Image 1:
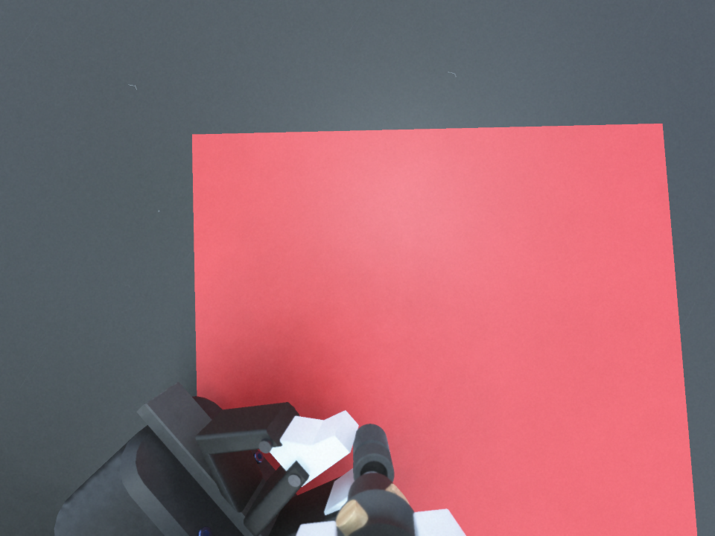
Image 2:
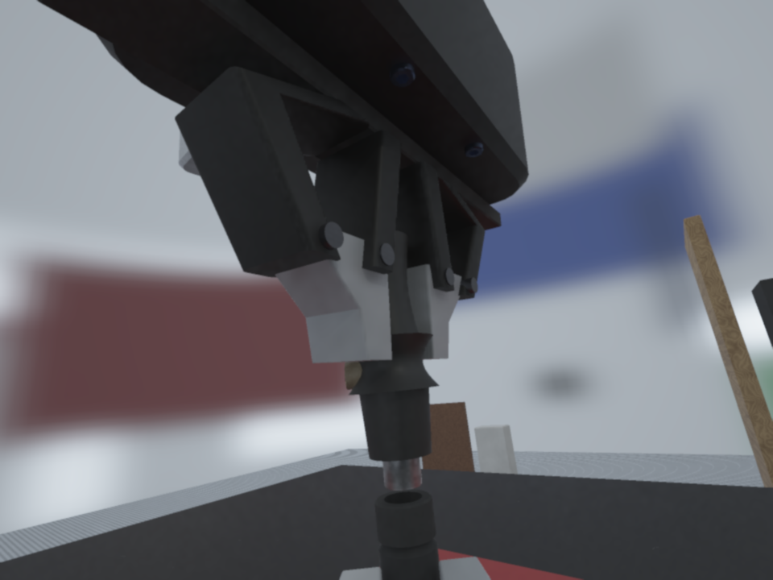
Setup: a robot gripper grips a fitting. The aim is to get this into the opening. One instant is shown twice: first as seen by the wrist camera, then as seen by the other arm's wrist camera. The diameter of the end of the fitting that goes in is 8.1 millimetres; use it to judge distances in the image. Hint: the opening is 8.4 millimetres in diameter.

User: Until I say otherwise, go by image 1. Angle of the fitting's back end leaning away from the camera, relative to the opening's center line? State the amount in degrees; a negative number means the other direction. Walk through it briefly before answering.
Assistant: Leading end at x=371, y=484
10 mm back along its center line: x=373, y=507
If it were straight, that would be at x=373, y=507
The difference has a component of 0.0 px closer to the camera
At about 3.87 px/mm, that's 0.0 / 3.87 = 0.0 mm
Its back end leans asin(0.0 / 10) = 0° that way
Answer: 0
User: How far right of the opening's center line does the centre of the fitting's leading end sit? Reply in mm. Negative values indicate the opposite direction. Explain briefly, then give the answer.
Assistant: Leading end at x=371, y=484, opening at x=373, y=475
Gap along the axis ≈ 2.7 mm
Pushed straight in, it lands at x=371, y=479
Its miss has a component of 3.3 px left
Scale that way ≈ 3.32 px/mm
Offset = 3.3 / 3.32 = 1.0 mm
Answer: -1.0
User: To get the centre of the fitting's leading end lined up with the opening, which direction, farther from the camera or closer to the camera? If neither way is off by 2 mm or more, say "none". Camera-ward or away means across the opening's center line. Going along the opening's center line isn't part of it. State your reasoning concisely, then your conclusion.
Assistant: Image 1: leading end at x=371, y=484, opening at x=373, y=475
Image 2: leading end at x=403, y=485, opening at x=403, y=497
Let g be the gap along the axis, d the offset away from image 1's camera, and s the offset to the right in image 1
s ≈ -1.0 mm
In image 1 it looks 2.3 mm out along the axis: 0.49 g + 0.87 d + 0.01 s = 2.3
In image 2 it looks 2.3 mm out along the axis: 0.97 g - 0.15 d + 0.21 s = 2.3
Solving: g = 2.8 mm, d = 1.1 mm
Answer: none
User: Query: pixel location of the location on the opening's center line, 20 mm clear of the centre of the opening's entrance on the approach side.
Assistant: x=379, y=521
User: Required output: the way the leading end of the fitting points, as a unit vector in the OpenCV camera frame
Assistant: [-0.01, 0.04, 1.00]
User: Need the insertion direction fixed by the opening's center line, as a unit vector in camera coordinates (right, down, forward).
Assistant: [-0.01, 0.04, 1.00]
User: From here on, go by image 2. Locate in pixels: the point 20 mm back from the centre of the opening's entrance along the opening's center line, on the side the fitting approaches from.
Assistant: x=393, y=401
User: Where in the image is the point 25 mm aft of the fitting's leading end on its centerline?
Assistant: x=391, y=367
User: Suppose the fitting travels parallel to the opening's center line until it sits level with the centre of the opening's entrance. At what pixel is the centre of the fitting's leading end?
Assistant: x=404, y=499
